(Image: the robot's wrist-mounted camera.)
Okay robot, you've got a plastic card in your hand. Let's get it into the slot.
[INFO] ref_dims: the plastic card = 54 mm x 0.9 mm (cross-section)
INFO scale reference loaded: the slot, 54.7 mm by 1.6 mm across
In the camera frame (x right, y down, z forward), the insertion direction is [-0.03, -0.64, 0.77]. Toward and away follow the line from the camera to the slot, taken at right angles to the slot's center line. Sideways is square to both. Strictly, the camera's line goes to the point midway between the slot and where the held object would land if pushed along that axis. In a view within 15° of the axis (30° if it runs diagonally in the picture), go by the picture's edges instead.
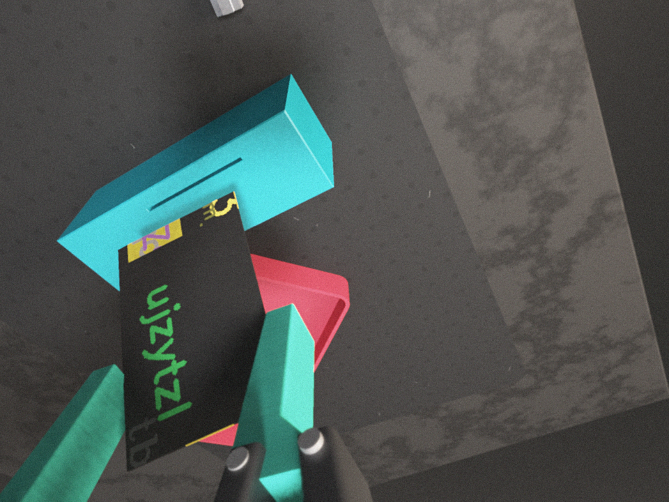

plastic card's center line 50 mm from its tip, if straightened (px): (133, 313)

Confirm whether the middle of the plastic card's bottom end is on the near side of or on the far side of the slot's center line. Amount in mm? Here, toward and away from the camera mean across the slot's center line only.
0 mm
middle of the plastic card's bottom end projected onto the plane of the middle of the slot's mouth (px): (192, 184)
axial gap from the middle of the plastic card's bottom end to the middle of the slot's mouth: 29 mm

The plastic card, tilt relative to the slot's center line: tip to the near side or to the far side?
near side

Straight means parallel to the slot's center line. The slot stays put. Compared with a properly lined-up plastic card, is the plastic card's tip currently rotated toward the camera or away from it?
The tip is rotated 4.2° toward the camera.
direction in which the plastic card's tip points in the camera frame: [-0.31, -0.78, 0.54]
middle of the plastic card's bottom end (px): (175, 221)

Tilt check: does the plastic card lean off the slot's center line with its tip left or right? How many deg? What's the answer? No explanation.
left, 22.1°

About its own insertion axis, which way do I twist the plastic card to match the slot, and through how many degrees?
Counterclockwise, through 6.9 degrees.

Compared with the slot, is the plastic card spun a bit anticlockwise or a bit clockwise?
clockwise
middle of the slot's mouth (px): (192, 185)
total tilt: 22.5°
